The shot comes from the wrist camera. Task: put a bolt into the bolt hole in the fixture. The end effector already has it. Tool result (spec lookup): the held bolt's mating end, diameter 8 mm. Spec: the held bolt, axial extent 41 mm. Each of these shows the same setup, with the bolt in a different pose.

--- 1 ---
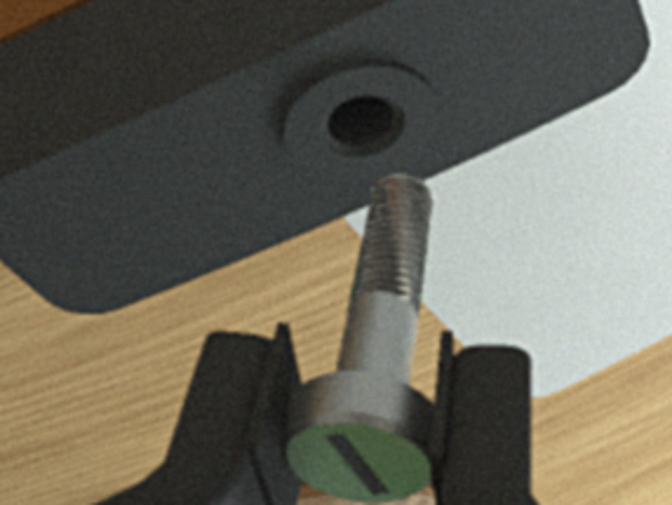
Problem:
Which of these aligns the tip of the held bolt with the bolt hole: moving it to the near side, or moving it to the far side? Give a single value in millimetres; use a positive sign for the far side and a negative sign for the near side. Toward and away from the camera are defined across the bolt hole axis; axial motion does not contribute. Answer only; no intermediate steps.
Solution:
0

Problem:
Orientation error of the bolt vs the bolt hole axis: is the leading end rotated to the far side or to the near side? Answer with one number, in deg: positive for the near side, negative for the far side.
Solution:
-13

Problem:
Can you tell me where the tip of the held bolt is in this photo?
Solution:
[402, 196]

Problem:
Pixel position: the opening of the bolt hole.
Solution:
[362, 127]

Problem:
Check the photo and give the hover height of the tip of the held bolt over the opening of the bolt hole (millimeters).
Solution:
13 mm

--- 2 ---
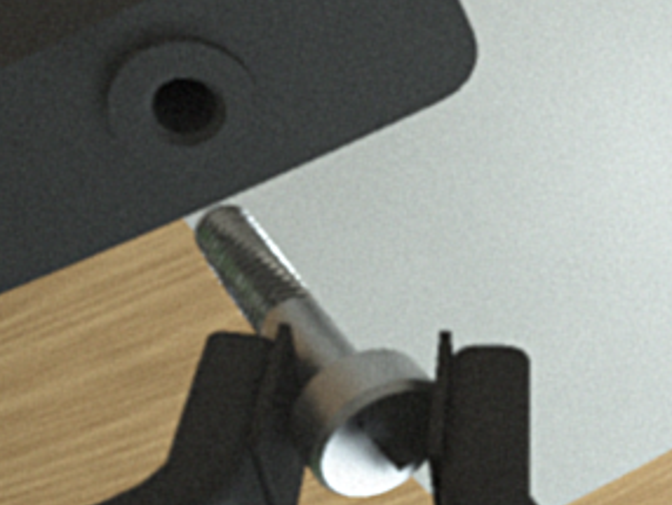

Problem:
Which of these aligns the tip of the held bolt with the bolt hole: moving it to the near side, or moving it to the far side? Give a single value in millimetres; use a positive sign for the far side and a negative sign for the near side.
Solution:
-6

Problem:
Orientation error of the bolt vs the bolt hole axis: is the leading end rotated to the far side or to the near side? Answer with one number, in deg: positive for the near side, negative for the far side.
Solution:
-4

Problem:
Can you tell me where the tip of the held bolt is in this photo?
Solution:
[221, 229]

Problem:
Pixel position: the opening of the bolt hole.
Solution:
[184, 110]

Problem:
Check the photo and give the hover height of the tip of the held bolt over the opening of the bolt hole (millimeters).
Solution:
19 mm

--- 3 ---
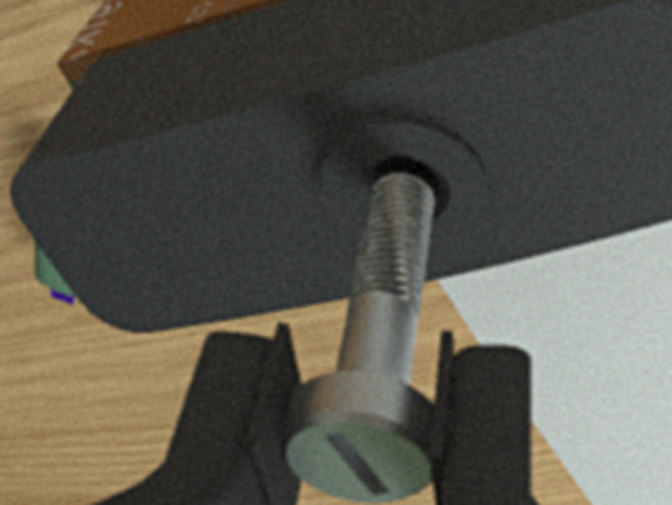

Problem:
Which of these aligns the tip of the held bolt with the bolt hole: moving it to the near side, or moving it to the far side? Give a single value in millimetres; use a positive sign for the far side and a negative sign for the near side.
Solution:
0

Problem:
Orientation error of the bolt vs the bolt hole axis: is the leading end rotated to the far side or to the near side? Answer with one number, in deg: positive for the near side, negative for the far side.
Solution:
0

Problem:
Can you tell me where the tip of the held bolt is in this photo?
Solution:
[402, 196]

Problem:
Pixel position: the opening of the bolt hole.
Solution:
[403, 191]

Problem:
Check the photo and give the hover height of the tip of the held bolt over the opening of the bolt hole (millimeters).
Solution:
1 mm

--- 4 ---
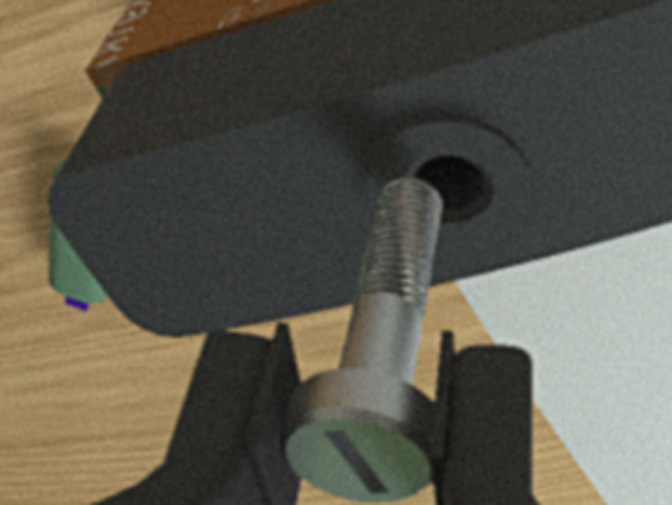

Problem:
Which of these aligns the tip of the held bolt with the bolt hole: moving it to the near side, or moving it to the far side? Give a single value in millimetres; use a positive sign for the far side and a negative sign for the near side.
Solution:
0

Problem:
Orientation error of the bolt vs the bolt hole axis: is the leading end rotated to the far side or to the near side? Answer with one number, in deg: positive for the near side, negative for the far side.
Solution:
-1

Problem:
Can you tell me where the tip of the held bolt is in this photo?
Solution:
[410, 201]

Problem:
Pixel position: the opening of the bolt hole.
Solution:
[448, 189]

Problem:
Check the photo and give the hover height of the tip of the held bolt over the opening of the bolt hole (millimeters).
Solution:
4 mm

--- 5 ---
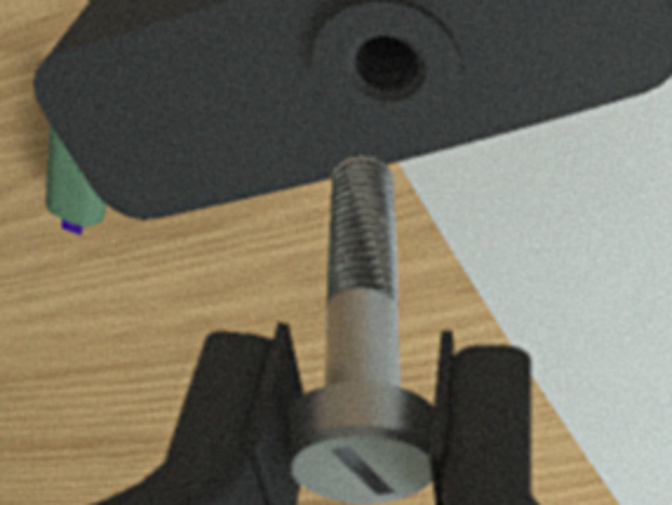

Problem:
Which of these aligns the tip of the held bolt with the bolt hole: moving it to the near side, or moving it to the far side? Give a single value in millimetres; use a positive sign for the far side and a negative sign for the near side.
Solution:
-1

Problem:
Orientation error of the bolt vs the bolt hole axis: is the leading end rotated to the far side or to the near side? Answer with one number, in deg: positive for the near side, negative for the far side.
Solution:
4

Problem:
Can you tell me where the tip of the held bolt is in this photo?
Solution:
[362, 177]

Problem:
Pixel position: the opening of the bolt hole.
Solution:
[385, 68]

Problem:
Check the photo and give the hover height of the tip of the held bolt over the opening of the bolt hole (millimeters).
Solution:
23 mm

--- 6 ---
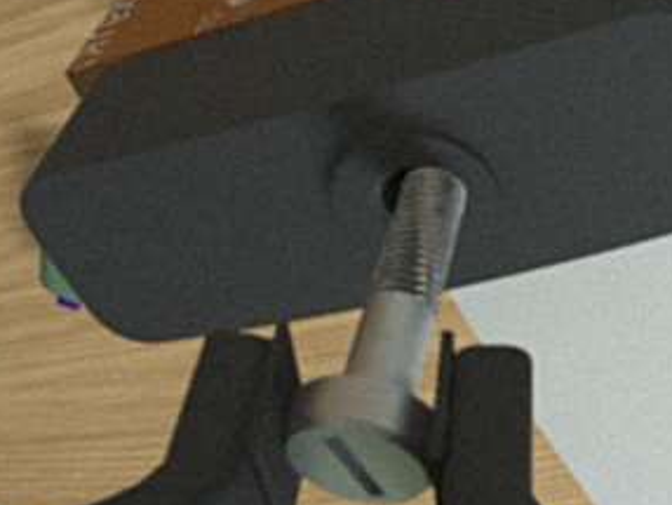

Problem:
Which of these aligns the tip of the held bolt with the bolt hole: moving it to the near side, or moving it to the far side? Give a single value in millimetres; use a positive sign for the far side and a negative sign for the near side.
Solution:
3

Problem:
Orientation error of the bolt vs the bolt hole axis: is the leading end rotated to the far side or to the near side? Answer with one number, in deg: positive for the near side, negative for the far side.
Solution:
4

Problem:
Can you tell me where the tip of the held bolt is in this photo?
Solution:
[434, 189]

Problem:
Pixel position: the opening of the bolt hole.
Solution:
[415, 203]

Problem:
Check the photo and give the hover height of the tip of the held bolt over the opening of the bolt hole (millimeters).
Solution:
1 mm

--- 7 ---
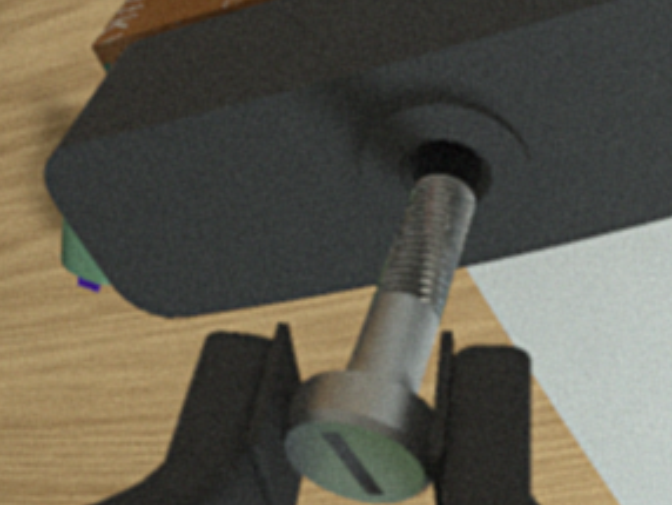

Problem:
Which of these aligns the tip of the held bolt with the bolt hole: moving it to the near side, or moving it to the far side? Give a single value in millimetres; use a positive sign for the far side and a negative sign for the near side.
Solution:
-2

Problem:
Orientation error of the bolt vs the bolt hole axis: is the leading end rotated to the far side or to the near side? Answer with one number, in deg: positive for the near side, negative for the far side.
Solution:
1

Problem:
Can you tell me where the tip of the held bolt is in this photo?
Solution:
[444, 197]

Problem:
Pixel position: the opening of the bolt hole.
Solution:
[445, 174]

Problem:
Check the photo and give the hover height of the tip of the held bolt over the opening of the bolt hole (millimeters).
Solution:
2 mm

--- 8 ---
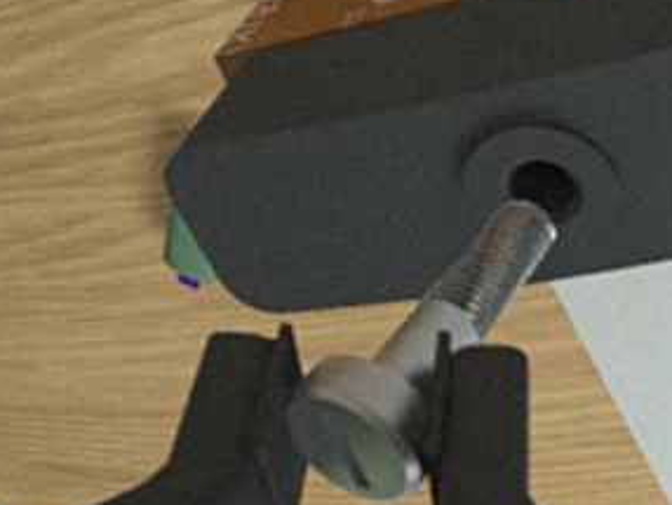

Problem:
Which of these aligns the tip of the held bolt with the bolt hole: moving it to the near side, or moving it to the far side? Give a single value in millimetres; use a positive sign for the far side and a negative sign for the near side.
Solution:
4

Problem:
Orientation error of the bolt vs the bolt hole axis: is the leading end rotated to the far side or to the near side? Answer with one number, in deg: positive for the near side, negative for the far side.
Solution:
0

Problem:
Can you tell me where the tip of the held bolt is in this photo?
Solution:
[526, 225]

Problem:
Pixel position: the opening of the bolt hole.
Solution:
[540, 192]

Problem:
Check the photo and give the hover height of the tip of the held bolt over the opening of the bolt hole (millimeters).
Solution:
12 mm
